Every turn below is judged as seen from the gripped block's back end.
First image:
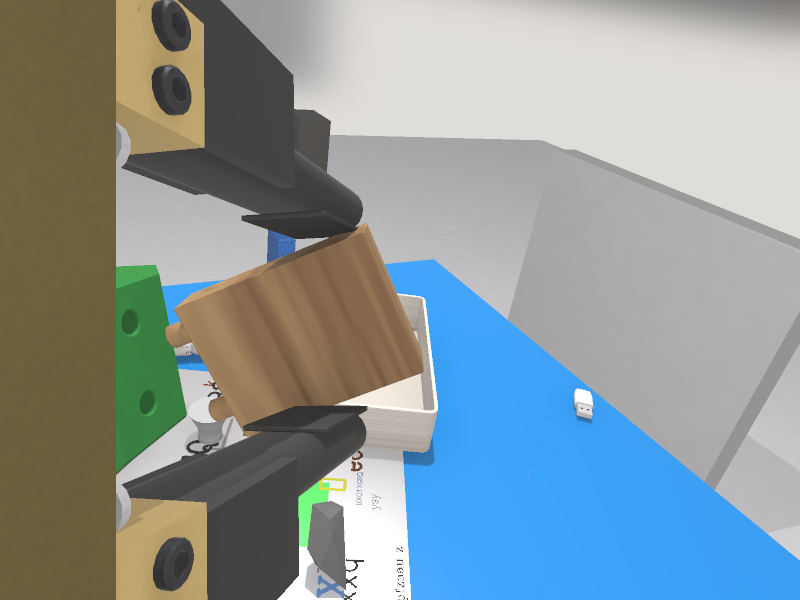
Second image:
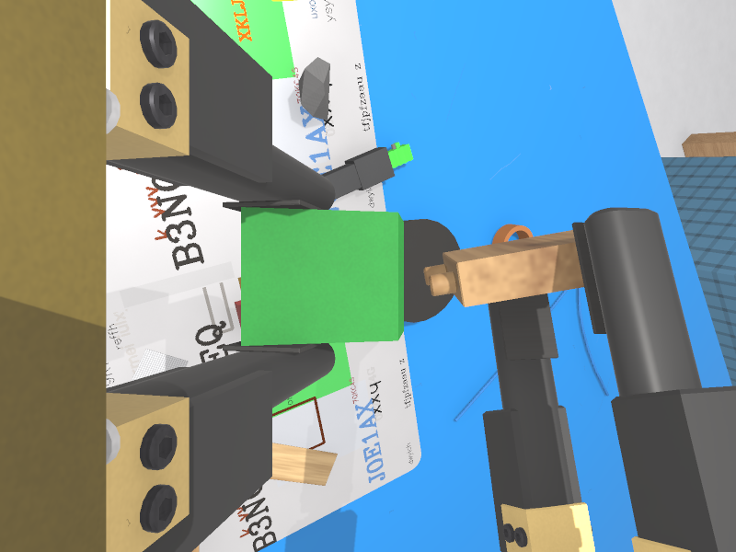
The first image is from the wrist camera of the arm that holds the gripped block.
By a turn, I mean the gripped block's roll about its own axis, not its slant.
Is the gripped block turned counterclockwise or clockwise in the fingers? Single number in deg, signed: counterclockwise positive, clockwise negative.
21.6
